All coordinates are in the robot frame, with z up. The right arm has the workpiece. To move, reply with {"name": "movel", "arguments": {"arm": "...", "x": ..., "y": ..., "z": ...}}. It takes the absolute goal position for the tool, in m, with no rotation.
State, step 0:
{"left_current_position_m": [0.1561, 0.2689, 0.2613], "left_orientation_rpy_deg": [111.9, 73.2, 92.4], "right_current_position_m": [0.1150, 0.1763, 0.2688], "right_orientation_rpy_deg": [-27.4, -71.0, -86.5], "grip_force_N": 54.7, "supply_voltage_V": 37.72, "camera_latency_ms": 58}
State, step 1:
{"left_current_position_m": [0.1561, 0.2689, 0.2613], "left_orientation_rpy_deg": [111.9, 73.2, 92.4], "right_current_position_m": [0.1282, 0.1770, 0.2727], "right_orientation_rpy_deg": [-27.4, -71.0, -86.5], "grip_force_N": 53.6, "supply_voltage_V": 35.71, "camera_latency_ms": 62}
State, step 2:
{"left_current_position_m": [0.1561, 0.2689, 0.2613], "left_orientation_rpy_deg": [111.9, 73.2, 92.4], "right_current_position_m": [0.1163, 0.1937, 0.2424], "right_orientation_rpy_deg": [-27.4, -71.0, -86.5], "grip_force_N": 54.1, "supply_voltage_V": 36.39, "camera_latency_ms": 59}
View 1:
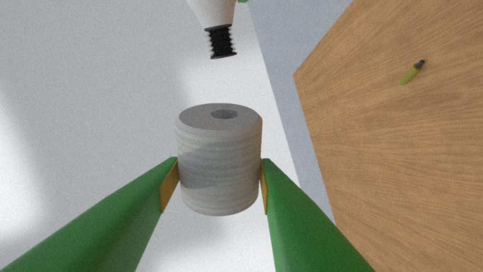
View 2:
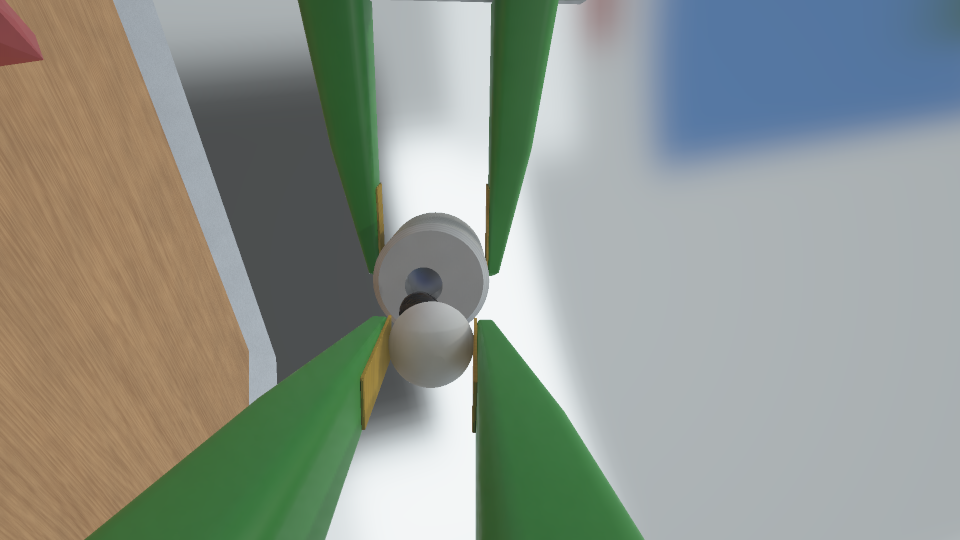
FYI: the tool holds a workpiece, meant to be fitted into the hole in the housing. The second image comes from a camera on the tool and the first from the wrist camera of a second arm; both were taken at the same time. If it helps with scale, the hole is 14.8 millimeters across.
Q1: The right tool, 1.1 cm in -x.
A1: {"name": "movel", "arguments": {"arm": "right", "x": 0.1053, "y": 0.1937, "z": 0.2424}}
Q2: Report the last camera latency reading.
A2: 59 ms
